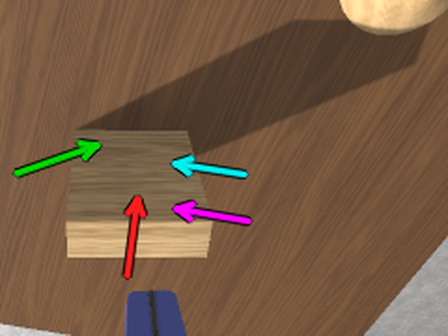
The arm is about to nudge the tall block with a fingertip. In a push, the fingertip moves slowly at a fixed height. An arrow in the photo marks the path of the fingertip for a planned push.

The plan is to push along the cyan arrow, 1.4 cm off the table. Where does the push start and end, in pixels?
From (244, 174) to (175, 163)

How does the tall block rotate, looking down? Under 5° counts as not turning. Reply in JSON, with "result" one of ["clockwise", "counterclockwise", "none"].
{"result": "none"}
